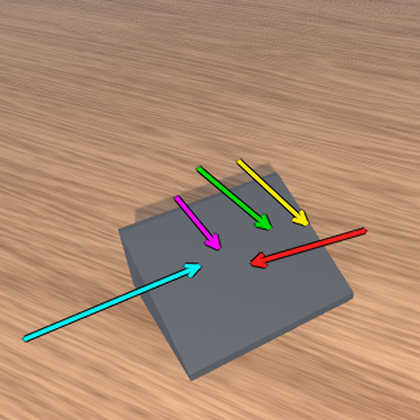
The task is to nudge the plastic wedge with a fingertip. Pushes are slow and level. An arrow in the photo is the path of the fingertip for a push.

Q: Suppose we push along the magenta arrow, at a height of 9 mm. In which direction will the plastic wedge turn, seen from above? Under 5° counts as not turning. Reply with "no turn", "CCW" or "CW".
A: no turn
